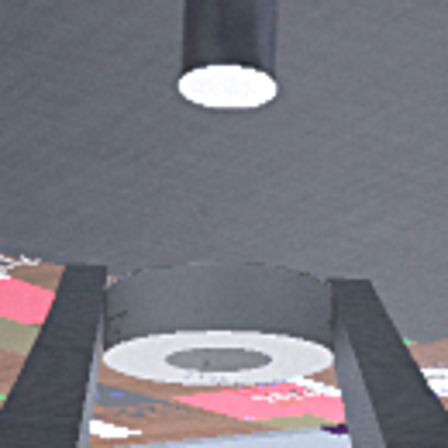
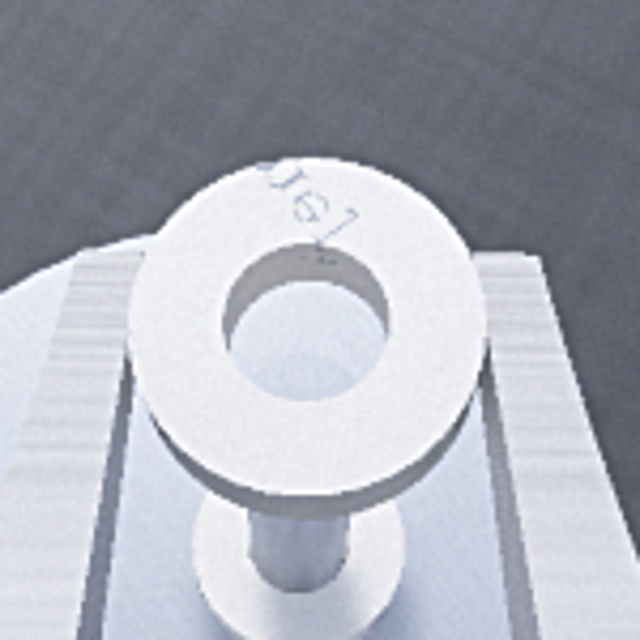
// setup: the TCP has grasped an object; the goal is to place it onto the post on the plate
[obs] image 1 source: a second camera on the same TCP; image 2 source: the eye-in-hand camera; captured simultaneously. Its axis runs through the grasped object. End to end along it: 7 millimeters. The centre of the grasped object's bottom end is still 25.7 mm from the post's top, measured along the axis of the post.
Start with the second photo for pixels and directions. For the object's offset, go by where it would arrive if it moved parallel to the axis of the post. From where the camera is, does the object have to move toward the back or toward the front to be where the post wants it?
back

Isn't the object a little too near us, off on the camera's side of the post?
Yes

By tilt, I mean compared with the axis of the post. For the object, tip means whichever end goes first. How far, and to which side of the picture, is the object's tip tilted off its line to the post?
2.2° to the right

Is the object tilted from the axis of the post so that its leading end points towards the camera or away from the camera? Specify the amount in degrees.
0.0°

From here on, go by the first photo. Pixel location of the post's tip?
(227, 87)

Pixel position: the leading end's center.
(218, 294)

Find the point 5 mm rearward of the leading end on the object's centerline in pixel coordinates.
(218, 340)

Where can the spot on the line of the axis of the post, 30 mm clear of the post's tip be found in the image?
(217, 341)

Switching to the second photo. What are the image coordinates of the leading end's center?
(309, 355)

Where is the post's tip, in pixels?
(302, 412)

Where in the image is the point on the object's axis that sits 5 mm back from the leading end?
(307, 331)

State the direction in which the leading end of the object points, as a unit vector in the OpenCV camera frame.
[0.03, 0.35, 0.94]

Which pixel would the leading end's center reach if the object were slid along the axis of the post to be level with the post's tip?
(305, 452)

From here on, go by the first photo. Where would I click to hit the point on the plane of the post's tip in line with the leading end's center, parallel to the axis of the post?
(227, 74)

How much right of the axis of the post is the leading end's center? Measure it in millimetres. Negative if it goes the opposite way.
0
